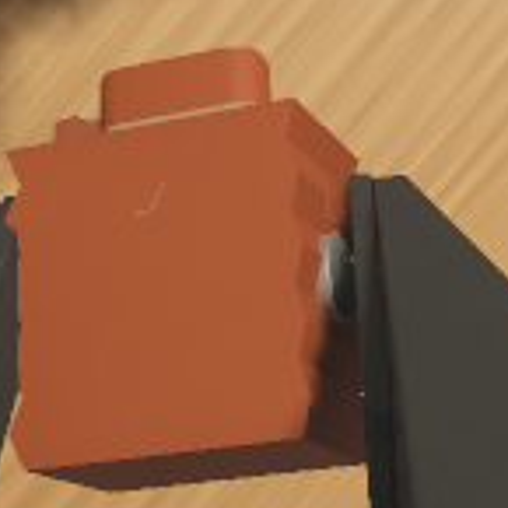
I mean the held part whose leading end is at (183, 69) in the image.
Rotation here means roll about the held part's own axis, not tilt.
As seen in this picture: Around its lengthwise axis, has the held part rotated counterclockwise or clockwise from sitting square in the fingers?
Counterclockwise
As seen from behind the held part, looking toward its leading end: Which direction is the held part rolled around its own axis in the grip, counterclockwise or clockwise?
Counterclockwise
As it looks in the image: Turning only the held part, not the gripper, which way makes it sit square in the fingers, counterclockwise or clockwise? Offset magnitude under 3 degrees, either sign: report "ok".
Clockwise
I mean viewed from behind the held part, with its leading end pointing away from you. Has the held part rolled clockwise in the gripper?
No
